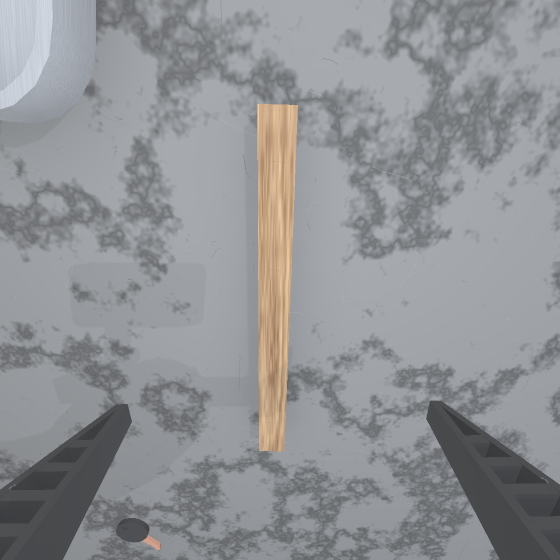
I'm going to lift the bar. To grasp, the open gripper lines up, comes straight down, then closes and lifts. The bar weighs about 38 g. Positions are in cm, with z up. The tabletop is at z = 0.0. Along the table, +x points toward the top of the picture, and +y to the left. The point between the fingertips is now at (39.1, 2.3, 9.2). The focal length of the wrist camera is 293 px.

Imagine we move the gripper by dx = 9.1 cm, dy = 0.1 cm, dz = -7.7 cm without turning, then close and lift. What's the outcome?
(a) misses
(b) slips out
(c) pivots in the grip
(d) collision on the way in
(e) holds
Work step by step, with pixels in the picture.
Open fingertips: (173, 113) and (378, 112)
Their height above the table: 1.5 cm
Way in: clear.
The fingers overlap it by 0.3 cm from their tips.
Width at the pads: 1.6 cm
Once gripped, the pads press on it head-on.
Weight: about 38 g
Center of mass: (274, 309), 9.9 cm horizontally from the middle of where it's gripped
The pads can hold that.
Answer: e

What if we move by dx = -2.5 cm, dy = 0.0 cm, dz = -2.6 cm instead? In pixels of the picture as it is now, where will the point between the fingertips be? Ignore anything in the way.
(279, 408)

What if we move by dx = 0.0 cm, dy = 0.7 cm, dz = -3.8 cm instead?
(262, 342)

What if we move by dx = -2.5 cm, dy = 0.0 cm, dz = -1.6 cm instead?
(279, 429)

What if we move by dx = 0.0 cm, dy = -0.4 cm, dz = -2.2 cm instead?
(289, 366)

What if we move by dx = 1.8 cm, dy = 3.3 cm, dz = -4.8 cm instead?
(201, 292)

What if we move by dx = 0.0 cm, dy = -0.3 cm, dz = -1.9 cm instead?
(287, 370)

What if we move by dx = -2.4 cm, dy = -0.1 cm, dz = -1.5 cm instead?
(282, 430)

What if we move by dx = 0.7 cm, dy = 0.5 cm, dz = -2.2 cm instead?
(266, 348)
